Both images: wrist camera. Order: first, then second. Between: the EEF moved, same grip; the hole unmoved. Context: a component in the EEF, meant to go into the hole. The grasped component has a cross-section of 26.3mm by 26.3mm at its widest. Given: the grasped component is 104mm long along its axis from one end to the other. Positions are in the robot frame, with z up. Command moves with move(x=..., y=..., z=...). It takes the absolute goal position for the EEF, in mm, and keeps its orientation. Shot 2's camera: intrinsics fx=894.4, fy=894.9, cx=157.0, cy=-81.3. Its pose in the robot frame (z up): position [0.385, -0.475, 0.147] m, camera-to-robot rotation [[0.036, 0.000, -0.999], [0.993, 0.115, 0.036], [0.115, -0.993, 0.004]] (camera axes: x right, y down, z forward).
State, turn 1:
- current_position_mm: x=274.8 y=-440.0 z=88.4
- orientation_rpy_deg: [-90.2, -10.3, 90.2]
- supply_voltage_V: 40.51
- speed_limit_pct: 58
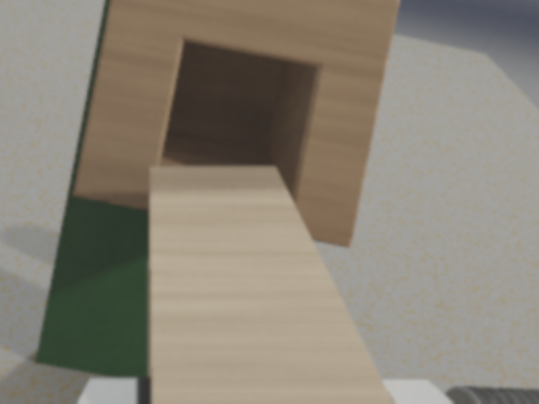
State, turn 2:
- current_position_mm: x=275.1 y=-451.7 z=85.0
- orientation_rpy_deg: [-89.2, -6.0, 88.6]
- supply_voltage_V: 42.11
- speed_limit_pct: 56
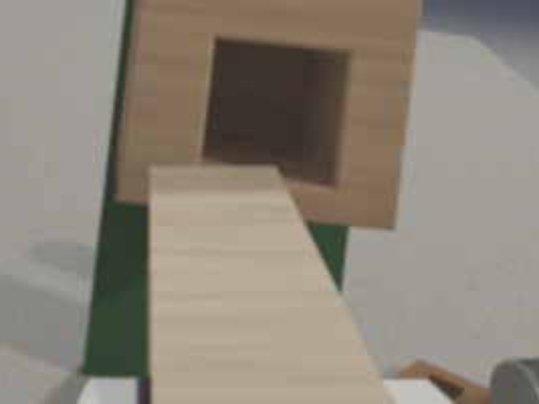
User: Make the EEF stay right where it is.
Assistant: move(x=275.1, y=-451.7, z=85.0)

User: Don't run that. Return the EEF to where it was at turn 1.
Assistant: move(x=274.8, y=-440.0, z=88.4)
